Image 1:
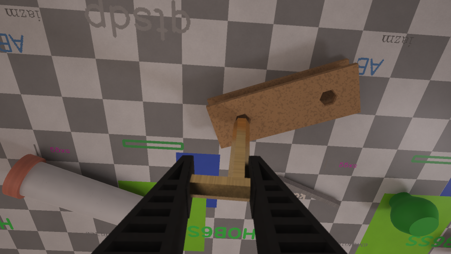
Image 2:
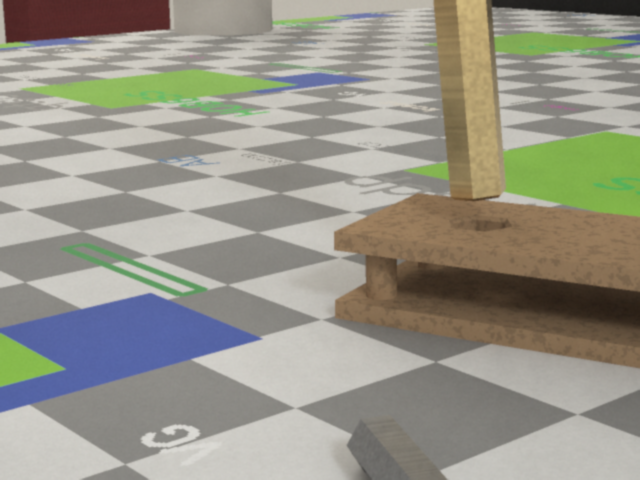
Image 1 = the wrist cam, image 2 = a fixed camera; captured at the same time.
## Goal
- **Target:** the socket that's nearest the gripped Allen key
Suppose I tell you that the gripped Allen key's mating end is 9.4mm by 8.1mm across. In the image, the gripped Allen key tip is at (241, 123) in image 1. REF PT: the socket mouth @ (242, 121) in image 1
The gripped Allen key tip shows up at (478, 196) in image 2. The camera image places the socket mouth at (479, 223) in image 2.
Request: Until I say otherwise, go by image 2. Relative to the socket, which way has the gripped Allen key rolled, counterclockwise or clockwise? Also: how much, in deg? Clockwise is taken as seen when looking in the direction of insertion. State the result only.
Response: 17.6° clockwise

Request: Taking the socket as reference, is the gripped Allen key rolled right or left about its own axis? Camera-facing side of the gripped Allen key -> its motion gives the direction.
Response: Left

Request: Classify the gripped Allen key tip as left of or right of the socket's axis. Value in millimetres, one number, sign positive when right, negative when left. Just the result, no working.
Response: -0.3

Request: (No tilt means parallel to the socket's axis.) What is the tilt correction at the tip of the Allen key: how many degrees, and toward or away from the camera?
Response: 1.9° away from the camera

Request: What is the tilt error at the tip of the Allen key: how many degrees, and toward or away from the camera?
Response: 1.9° toward the camera

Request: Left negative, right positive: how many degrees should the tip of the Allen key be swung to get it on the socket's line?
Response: -5.6°

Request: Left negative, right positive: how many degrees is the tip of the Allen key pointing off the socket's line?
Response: 5.6°

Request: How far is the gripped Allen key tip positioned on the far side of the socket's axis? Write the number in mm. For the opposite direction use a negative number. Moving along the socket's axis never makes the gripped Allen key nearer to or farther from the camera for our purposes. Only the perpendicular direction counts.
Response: 0.9
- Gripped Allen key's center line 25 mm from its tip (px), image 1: (240, 147)
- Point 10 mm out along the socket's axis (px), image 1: (243, 129)
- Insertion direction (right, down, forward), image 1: [0.00, -0.46, 0.89]
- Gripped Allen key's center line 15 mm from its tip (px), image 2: (470, 102)
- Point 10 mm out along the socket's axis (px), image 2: (480, 161)
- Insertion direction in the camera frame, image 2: [0.02, 0.97, 0.26]
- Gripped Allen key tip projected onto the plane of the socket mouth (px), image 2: (478, 221)
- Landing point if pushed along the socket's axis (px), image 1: (241, 120)

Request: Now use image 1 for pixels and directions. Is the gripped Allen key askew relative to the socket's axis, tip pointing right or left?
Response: Right

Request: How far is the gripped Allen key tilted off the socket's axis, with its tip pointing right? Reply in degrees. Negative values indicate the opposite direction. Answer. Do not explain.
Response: 5.8
